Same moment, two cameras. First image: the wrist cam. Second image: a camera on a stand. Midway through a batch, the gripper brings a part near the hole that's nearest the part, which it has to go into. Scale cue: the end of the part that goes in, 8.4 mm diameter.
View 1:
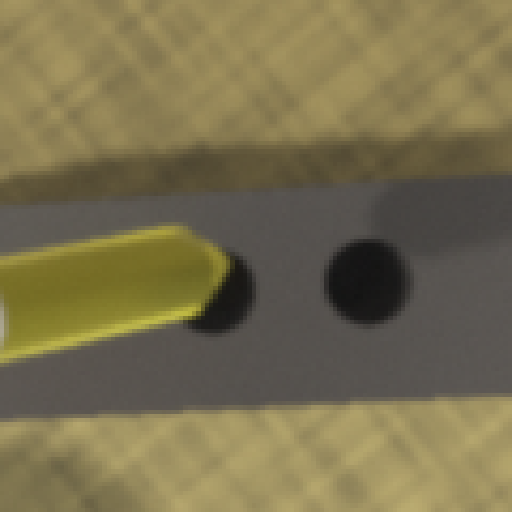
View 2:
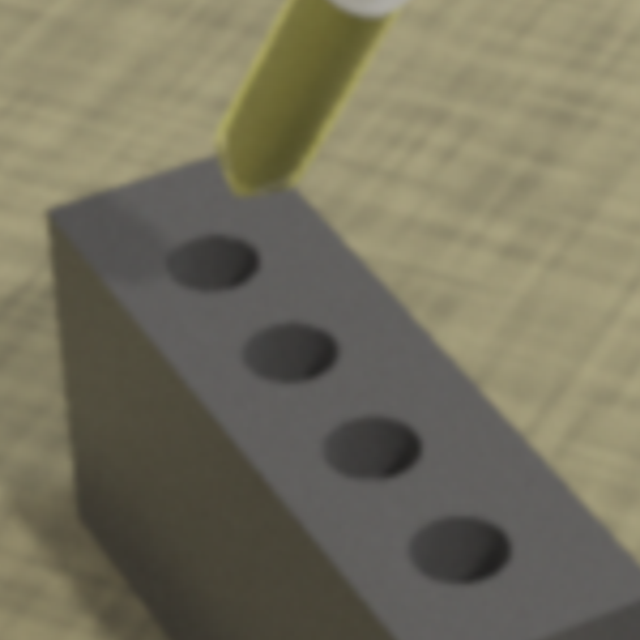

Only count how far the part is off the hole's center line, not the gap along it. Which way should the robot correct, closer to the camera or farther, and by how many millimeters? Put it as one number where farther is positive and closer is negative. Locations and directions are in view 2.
+0.9 mm
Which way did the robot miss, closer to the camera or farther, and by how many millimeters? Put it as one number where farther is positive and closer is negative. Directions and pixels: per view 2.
-0.9 mm
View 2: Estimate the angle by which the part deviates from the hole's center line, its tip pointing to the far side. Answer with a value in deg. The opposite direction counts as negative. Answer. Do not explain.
29
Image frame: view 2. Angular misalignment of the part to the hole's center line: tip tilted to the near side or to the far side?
far side
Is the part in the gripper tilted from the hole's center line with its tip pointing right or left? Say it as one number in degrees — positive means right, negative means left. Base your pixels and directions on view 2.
-16
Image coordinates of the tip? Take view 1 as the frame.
(218, 263)
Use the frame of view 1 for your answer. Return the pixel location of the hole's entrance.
(212, 291)
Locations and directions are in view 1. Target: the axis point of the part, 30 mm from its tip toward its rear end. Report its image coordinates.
(32, 302)
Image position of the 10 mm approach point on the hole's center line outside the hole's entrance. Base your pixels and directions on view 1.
(213, 296)
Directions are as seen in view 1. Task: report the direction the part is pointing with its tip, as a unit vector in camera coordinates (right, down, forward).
[0.63, -0.14, 0.76]
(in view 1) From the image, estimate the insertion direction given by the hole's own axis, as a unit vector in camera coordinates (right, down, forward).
[0.13, -0.07, 0.99]
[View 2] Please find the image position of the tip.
(241, 186)
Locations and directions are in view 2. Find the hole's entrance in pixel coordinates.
(290, 352)
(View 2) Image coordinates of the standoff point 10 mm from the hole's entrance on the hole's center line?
(286, 266)
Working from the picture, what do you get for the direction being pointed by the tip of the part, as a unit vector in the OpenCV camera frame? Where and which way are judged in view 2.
[-0.30, 0.36, 0.88]
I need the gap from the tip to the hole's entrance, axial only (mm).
19.7 mm
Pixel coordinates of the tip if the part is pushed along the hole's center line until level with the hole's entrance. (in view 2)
(252, 360)
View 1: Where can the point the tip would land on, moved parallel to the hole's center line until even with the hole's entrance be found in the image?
(217, 256)
